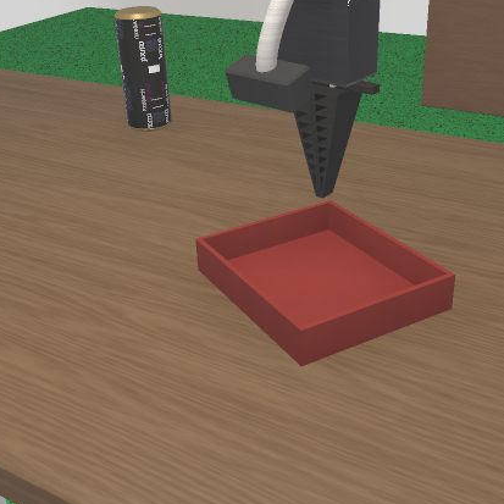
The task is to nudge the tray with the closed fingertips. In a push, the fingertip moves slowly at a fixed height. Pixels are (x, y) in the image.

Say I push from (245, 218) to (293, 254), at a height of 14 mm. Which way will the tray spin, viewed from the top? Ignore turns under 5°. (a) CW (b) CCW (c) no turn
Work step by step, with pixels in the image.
In the image, it goes mostly right.
The center of mass is at (317, 278). Projected to the push's height, it's at (317, 271).
The push's line passes through the center of mass.
Pushing right, through the center of mass, slides it with almost no turn.
Answer: c
